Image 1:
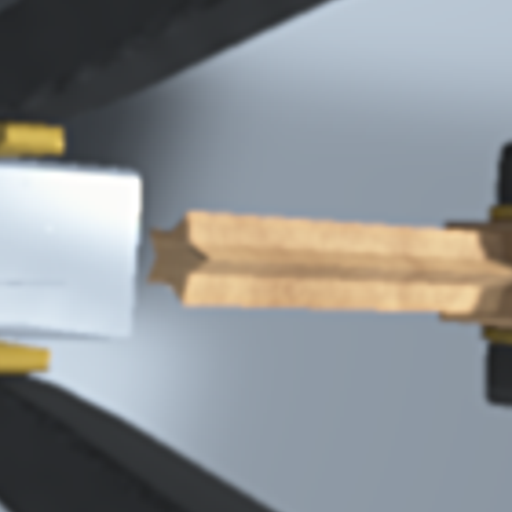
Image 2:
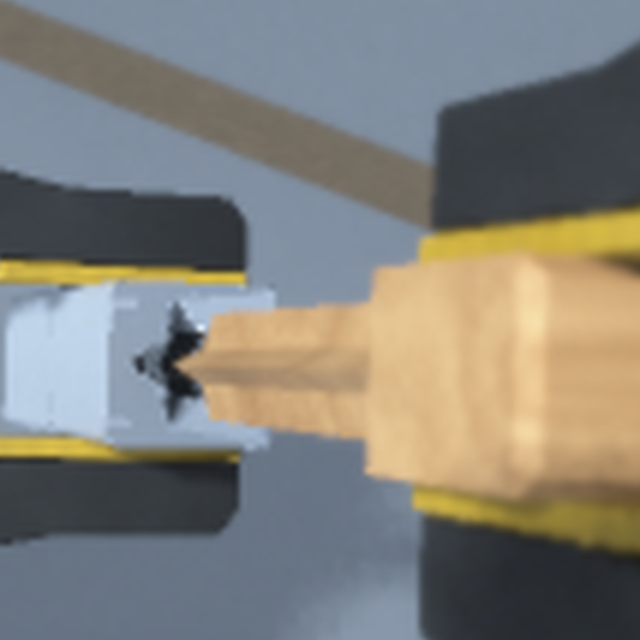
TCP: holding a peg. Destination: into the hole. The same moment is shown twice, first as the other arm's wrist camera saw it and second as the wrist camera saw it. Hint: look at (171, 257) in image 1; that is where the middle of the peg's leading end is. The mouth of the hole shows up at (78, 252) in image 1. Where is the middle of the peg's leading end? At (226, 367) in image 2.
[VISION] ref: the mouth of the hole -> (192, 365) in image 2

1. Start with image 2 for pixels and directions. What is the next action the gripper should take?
It's lined up and straight, so guide it straight in.
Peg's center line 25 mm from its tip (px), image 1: (353, 266)
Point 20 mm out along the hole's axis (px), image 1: (238, 260)
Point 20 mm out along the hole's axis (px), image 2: (262, 368)
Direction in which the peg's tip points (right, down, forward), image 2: [-0.33, 0.01, 0.95]
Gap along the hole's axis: 11.0 mm
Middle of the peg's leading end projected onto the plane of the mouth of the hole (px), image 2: (189, 365)
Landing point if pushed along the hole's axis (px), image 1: (79, 252)
